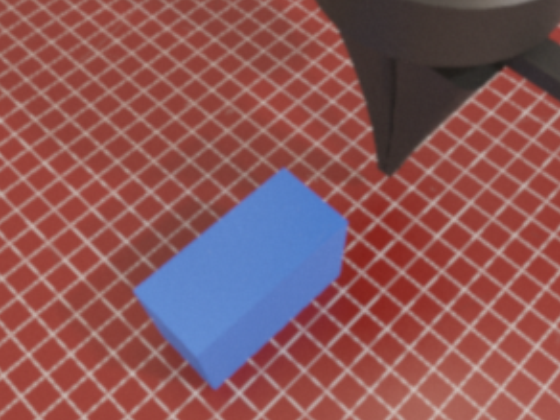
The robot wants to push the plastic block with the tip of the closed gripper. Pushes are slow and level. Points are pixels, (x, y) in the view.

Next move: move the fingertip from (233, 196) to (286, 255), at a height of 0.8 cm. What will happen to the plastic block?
It slides, and turns clockwise by about 35° (seen from above).
